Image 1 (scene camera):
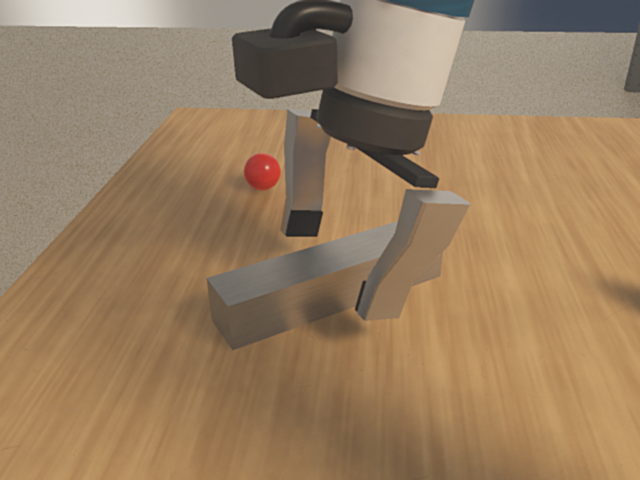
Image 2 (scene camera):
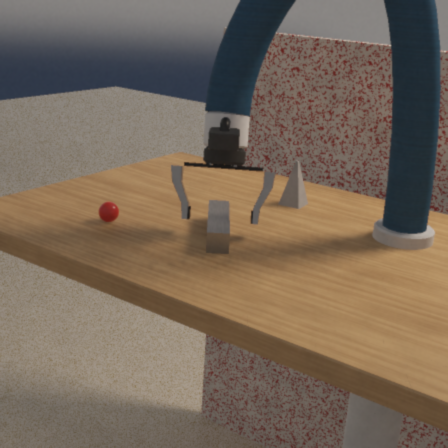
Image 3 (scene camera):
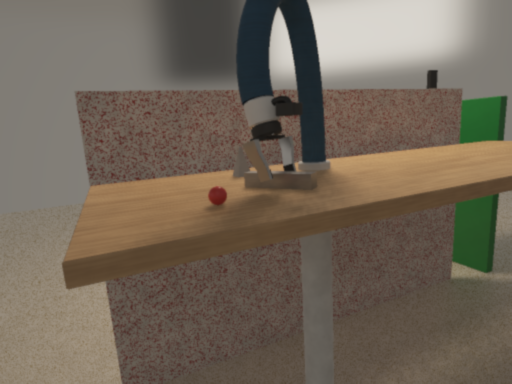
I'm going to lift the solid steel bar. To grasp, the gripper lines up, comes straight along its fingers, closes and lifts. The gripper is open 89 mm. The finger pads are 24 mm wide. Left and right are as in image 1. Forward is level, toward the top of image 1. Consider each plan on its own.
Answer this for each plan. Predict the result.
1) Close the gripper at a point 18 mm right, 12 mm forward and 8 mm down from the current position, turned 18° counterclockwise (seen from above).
It swings in the fingers, since they grip too far from its center of mass.
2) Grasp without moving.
It's held firmly, and lifts cleanly.
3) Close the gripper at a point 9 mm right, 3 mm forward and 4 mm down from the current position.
It's held firmly, and lifts cleanly.
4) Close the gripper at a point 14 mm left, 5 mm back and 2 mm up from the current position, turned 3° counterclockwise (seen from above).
It's held firmly, and lifts cleanly.
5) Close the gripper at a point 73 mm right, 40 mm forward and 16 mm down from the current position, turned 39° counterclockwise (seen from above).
It slips out as the fingers close.
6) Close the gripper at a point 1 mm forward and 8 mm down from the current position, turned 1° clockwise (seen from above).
It's held firmly, and lifts cleanly.
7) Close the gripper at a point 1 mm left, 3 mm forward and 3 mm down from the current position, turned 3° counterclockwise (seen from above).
It's held firmly, and lifts cleanly.
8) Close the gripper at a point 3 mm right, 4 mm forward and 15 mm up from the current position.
The fingers miss it, and close on air.
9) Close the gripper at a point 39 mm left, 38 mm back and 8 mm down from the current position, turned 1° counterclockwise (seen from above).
It swings in the fingers, since they grip too far from its center of mass.
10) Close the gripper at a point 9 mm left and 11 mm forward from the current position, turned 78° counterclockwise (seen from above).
A finger hits the solid steel bar on the way in.
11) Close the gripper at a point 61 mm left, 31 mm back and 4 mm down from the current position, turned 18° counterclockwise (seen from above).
It swings in the fingers, since they grip too far from its center of mass.
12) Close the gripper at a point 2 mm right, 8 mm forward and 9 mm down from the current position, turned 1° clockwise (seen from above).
It's held firmly, and lifts cleanly.
